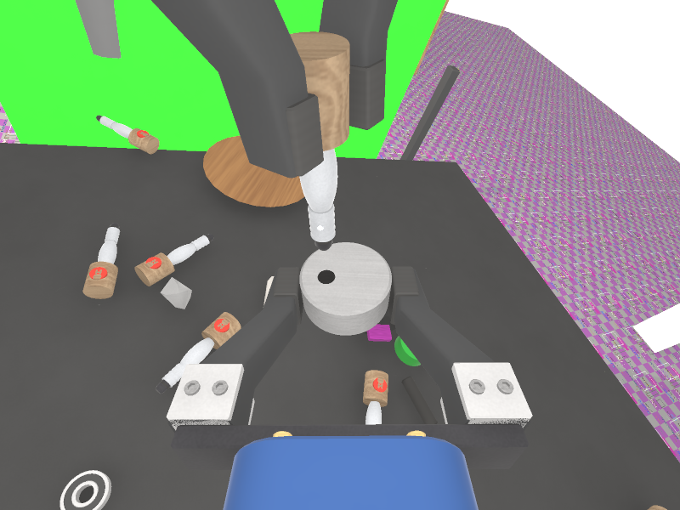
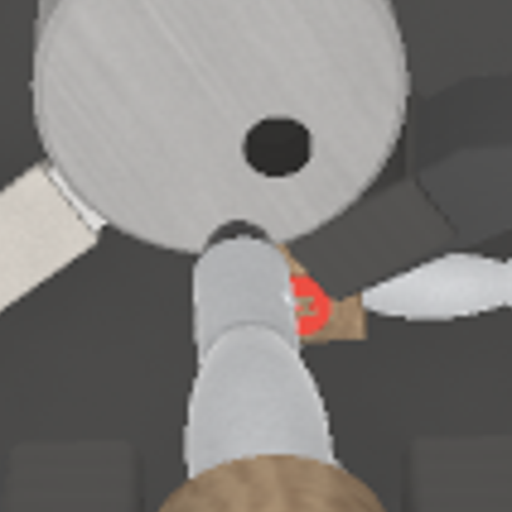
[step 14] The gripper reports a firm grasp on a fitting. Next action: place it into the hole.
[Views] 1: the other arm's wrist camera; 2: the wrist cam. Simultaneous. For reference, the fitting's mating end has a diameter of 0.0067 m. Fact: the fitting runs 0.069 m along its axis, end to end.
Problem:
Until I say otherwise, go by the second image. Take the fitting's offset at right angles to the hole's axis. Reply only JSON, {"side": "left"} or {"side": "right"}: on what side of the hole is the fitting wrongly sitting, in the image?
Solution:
{"side": "left"}
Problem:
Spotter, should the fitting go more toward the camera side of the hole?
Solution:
Yes
